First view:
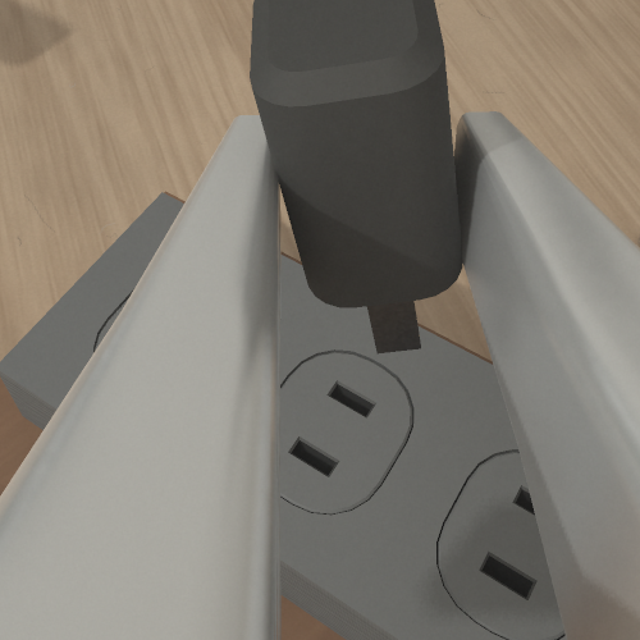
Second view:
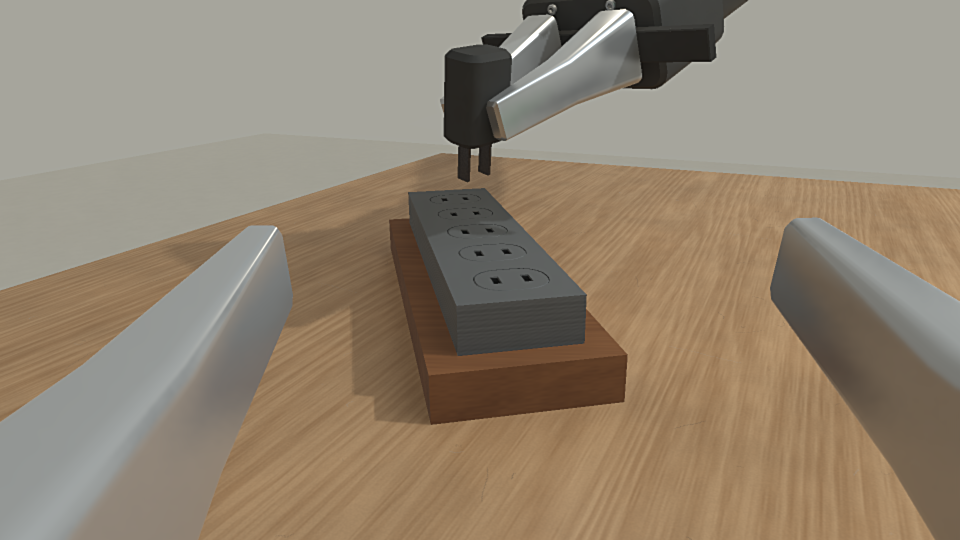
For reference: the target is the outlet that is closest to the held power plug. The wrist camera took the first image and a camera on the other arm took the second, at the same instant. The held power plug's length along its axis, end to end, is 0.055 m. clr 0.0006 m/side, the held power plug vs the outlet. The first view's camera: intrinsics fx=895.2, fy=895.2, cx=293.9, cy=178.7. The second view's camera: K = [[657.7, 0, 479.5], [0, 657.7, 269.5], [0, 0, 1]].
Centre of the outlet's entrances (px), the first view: (333,427)
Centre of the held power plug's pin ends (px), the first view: (395,312)
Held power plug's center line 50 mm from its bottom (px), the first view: (345,39)
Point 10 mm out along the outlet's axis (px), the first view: (333,400)
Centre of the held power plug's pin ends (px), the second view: (474,176)
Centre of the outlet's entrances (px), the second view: (492,252)
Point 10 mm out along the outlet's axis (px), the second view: (492,230)
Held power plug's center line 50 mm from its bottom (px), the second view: (478,61)
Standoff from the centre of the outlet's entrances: 34 mm
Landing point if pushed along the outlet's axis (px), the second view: (475,249)
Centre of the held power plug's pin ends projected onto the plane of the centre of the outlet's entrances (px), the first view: (383,414)

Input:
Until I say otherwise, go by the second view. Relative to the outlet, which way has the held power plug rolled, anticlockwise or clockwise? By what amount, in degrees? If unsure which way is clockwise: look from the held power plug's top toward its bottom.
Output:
Anticlockwise, 34 degrees

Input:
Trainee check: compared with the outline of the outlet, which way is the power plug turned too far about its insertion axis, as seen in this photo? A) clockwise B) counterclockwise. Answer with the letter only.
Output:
B

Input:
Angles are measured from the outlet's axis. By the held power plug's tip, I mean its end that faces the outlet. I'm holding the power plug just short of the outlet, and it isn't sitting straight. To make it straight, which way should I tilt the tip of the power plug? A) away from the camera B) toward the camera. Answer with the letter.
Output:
B

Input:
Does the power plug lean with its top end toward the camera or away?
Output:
toward

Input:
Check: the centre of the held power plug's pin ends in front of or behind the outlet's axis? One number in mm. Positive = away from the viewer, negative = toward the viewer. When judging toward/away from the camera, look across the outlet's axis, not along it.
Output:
+5

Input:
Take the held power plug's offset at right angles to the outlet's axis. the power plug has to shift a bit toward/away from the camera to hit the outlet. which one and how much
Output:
toward, 5 mm

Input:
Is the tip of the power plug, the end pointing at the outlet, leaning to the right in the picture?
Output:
No

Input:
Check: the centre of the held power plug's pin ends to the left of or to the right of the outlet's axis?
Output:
Left

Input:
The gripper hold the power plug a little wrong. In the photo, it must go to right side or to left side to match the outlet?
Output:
Right side
